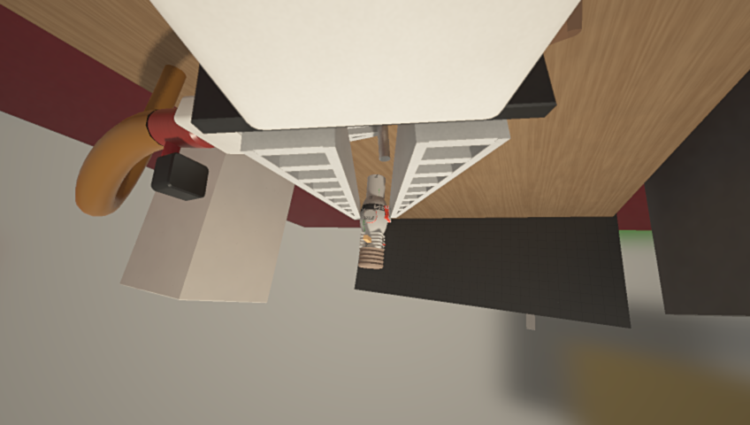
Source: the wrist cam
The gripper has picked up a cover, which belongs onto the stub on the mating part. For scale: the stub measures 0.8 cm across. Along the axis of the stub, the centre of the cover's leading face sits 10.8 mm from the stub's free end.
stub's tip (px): (384,158)
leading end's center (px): (376,178)
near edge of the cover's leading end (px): (376,174)
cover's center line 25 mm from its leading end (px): (374,210)
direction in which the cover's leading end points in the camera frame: [0.07, -0.95, 0.30]
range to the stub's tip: 19.3 cm
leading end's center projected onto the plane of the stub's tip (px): (375,164)
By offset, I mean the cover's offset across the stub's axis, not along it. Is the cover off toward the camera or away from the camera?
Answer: away from the camera
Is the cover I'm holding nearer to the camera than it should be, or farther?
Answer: It's farther than it should be.
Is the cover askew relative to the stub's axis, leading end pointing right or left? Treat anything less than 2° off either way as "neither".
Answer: right
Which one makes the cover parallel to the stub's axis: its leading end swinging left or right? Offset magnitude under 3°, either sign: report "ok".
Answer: left
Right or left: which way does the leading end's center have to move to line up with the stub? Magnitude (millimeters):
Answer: right, 7 mm
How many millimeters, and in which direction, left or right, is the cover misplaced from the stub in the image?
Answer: 7 mm, left
